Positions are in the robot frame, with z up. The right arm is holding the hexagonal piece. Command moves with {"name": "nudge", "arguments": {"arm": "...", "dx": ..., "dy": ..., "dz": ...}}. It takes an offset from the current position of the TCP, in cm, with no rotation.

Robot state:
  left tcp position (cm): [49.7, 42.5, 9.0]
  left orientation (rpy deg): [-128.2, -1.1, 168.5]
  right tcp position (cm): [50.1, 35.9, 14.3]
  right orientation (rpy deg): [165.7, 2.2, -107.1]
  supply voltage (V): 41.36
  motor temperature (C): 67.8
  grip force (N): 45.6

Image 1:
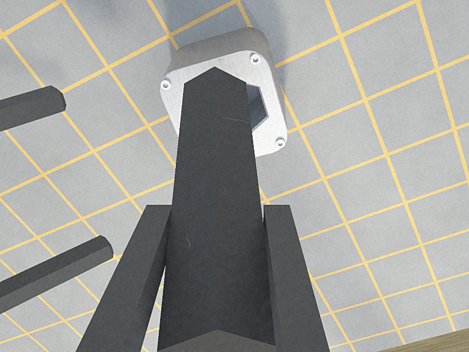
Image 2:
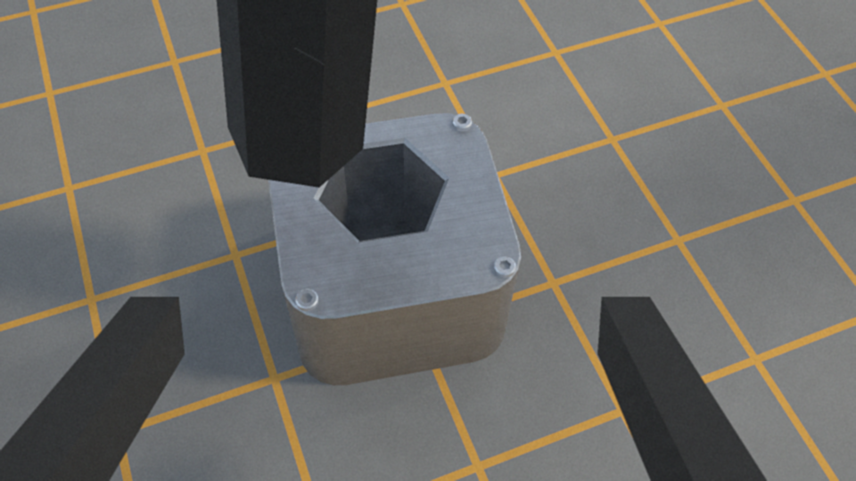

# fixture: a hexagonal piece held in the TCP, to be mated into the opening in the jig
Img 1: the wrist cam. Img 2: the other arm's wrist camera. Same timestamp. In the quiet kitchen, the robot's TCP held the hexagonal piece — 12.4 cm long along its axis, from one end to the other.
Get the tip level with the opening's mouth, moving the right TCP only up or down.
{"name": "nudge", "arguments": {"arm": "right", "dx": 0.0, "dy": 0.0, "dz": -2.7}}
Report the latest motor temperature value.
67.8 C
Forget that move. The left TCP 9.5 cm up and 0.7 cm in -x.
{"name": "nudge", "arguments": {"arm": "left", "dx": -0.7, "dy": 0.0, "dz": 9.5}}
